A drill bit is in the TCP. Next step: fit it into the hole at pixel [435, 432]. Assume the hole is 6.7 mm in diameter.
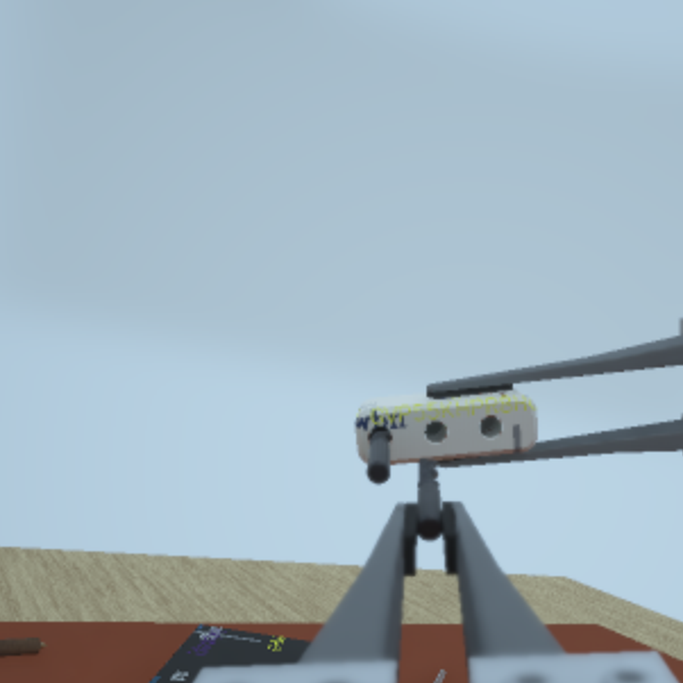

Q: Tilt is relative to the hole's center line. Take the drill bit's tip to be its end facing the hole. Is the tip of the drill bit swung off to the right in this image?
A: Yes.
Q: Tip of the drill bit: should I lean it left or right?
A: Left.
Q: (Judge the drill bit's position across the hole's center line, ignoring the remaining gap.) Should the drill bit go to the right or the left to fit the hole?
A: It should go to the right.
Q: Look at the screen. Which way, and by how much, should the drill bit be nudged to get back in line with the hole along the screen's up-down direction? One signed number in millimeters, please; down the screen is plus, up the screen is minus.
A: -8 mm
